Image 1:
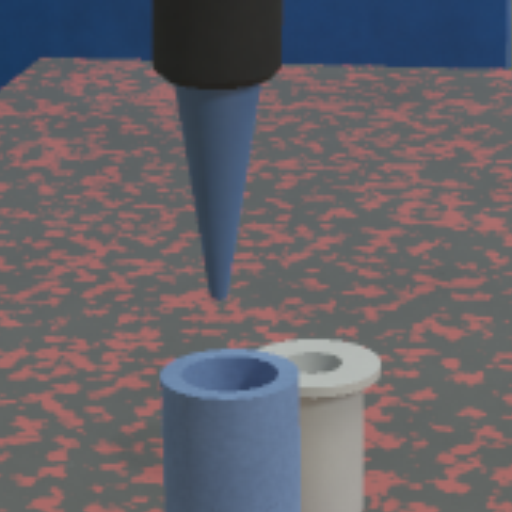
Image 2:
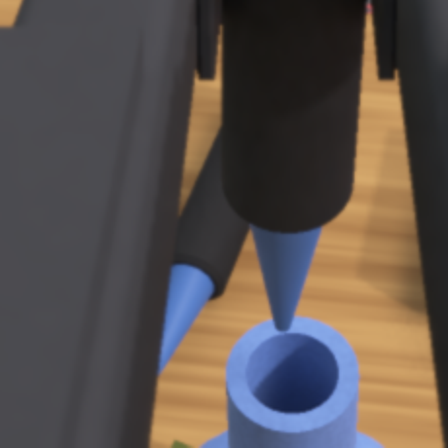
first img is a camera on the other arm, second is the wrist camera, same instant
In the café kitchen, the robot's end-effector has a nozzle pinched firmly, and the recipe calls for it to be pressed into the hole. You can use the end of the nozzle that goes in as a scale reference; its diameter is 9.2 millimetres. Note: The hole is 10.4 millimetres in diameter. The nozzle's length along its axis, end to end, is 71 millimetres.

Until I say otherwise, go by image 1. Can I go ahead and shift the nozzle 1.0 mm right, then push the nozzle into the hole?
Yes. It's already straight, so go ahead.
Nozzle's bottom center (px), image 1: (218, 297)
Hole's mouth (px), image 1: (229, 373)
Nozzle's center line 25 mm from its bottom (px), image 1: (217, 66)
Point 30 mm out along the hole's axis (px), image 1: (223, 98)
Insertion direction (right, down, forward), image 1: [0.02, 0.94, 0.33]
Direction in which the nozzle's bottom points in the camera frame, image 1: [0.01, 0.93, 0.36]
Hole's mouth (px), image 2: (292, 372)
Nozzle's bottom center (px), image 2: (282, 324)
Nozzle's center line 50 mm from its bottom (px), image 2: (293, 4)
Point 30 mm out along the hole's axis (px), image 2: (292, 198)
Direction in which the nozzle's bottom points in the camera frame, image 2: [-0.03, 0.75, 0.66]
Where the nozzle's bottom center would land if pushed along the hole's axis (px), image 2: (282, 370)
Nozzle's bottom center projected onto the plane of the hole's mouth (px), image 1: (220, 372)
